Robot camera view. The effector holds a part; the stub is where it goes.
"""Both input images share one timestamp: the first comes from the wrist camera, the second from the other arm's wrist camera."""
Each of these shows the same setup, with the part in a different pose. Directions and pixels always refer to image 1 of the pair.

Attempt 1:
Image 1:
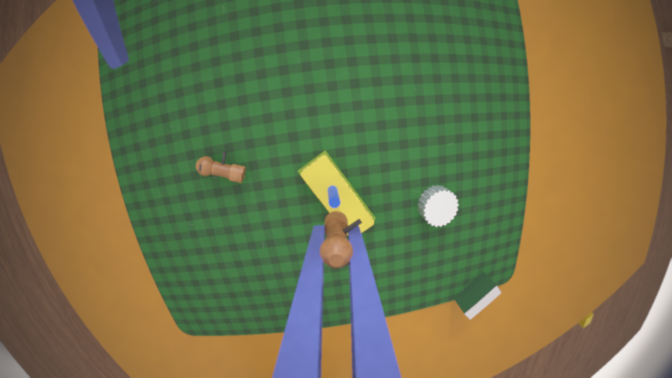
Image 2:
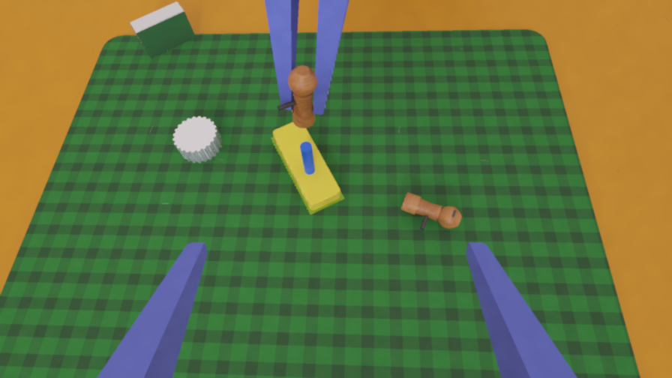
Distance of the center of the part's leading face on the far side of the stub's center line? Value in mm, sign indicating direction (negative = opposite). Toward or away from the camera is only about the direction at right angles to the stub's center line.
3.6
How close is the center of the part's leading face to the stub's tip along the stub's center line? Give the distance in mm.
24.7 mm

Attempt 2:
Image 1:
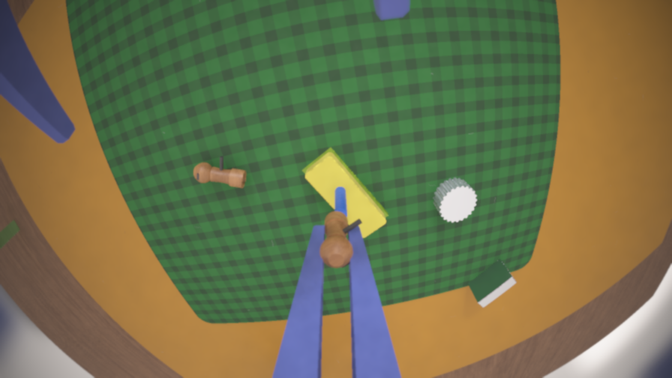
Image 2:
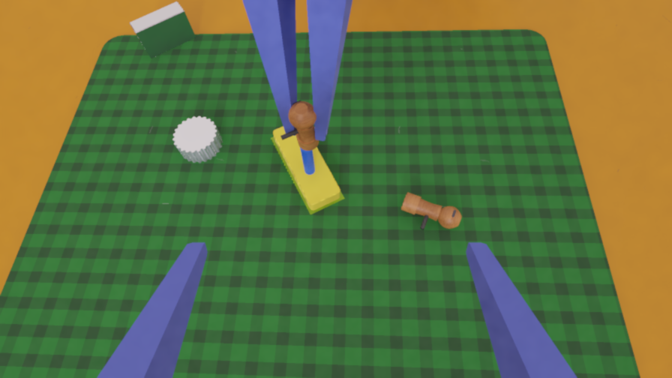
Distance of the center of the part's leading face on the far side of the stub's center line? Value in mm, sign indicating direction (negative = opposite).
-1.3
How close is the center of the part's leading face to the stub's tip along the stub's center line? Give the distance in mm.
9.6 mm

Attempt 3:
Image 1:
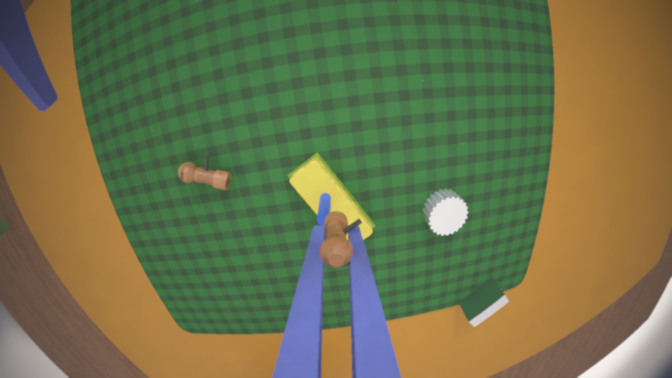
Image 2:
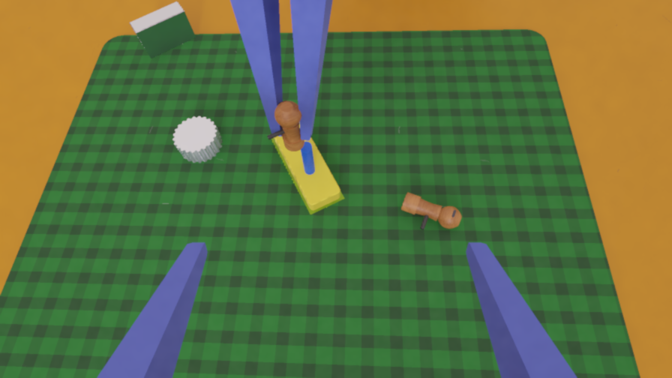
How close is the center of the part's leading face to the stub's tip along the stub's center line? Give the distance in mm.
2.2 mm

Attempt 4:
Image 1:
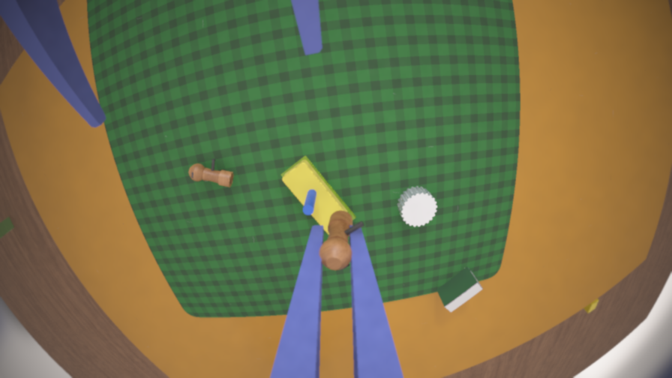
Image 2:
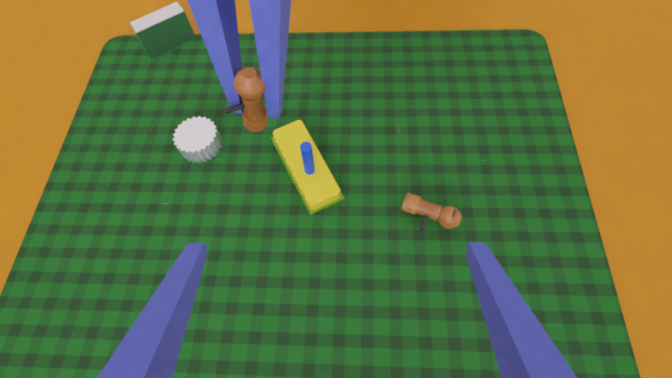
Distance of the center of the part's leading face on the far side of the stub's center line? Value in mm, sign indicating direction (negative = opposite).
-12.9
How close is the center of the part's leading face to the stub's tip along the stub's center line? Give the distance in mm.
37.8 mm

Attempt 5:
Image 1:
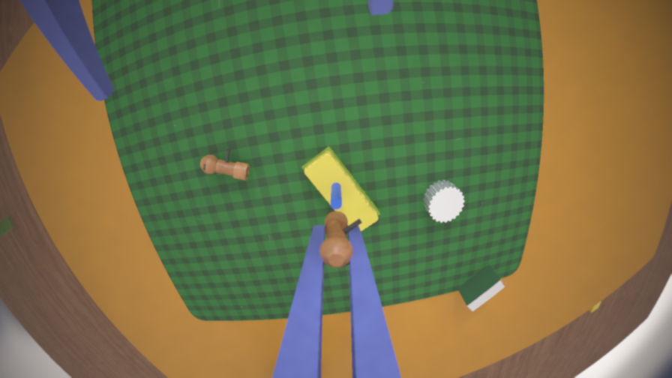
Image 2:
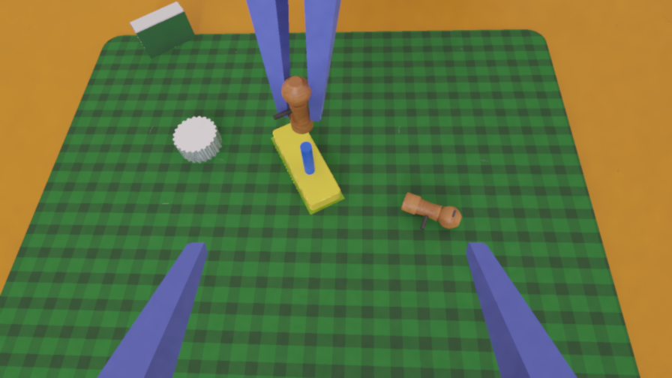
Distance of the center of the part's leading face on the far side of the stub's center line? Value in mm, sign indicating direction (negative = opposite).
0.0
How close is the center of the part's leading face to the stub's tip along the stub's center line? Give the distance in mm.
25.0 mm
